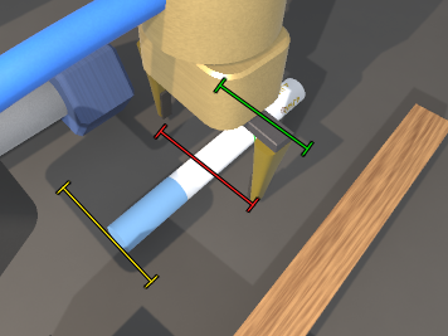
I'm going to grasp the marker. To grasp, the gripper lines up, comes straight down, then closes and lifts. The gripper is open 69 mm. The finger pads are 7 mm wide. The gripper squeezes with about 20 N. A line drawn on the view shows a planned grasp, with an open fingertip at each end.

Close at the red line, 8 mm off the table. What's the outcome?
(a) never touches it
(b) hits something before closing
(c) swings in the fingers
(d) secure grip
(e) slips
d
